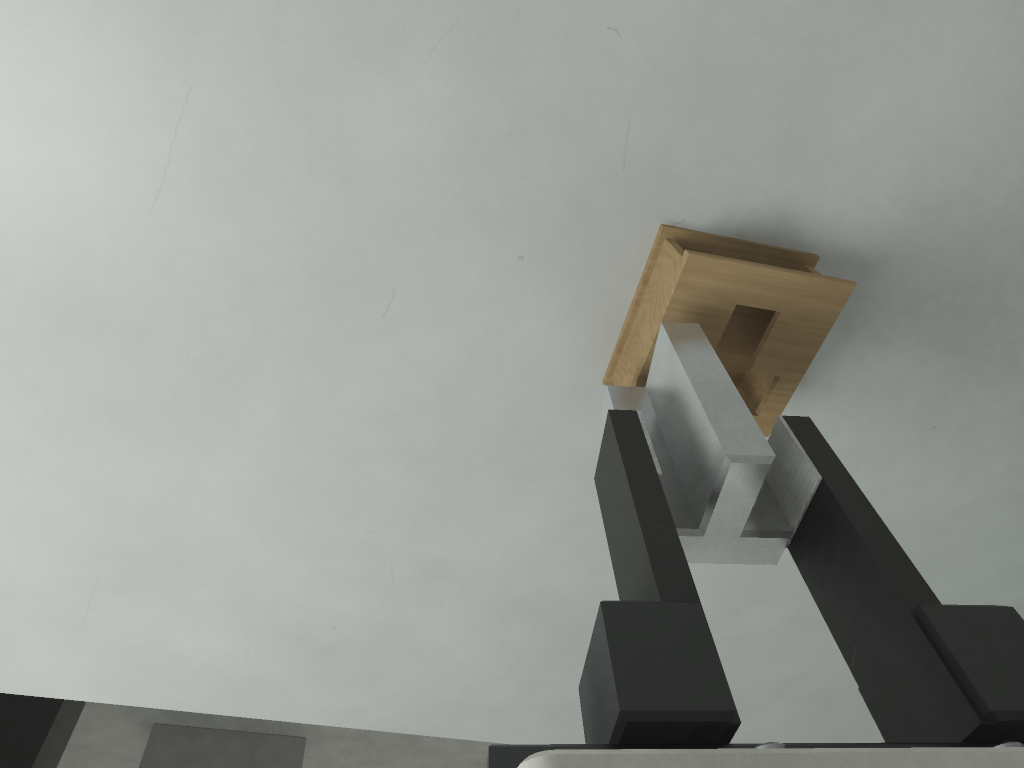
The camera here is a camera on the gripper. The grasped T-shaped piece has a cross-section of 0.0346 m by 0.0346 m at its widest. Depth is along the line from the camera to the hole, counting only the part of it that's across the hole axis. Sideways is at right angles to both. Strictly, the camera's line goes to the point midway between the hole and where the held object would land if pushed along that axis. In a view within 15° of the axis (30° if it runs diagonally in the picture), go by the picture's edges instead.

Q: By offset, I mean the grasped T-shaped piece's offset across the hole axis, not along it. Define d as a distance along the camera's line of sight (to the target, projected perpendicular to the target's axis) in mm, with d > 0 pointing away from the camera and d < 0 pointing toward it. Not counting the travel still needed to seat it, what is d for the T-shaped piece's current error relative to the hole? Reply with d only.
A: -20.3
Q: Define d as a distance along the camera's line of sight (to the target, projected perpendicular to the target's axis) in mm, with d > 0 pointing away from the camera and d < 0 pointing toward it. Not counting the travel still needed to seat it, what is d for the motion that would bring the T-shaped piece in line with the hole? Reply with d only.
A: 20.3
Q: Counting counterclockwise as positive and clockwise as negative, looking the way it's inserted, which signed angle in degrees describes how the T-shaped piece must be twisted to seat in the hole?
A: -9°
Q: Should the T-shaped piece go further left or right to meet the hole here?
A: right
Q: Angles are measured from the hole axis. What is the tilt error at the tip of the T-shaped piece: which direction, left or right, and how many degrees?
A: Right, 5°
